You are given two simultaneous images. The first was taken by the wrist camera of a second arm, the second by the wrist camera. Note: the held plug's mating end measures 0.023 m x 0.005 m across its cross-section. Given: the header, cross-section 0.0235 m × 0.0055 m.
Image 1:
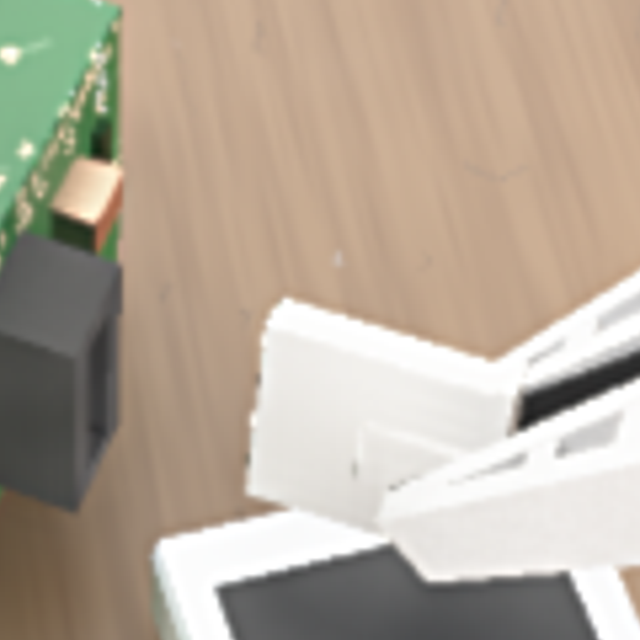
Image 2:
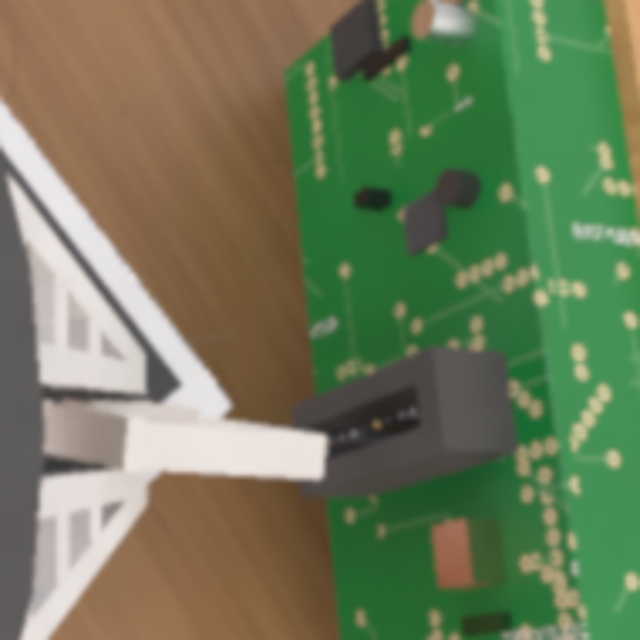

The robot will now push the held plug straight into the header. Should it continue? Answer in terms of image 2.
Not yet. Swing the held plug's rear end 3° away from the camera, pivoting on its leading end. Twist it 18° counterclockwise, as seen from its rear end. Move the held plug 0.31 cm up in the image and 0.45 cm away from the camera. Then push it straight in.
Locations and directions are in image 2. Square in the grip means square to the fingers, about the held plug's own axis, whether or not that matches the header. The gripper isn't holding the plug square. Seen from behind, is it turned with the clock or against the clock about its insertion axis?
It's turned with the clock.
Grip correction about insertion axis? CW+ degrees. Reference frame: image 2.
-5°
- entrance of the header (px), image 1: (98, 393)
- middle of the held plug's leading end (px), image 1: (262, 397)
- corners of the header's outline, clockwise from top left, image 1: (108, 310), (107, 432), (88, 471), (87, 350)
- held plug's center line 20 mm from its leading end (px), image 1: (445, 456)
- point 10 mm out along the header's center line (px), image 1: (185, 423)
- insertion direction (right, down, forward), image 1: [-0.91, -0.31, 0.27]
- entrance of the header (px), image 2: (361, 426)
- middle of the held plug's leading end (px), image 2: (266, 447)
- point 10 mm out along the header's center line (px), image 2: (296, 423)
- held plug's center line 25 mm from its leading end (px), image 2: (81, 434)
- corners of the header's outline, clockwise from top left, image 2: (308, 426), (416, 382), (421, 426), (312, 465)
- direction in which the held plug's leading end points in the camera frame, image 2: [0.86, 0.06, 0.50]
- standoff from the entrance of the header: 1.70 cm
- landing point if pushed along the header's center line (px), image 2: (381, 451)
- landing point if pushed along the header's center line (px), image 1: (112, 345)
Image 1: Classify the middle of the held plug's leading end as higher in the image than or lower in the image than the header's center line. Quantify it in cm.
higher, 0.54 cm
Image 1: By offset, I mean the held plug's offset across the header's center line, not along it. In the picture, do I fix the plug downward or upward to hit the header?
Fix it downward in the picture.
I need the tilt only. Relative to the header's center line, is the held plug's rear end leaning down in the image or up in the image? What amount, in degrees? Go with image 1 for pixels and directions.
up, 1°
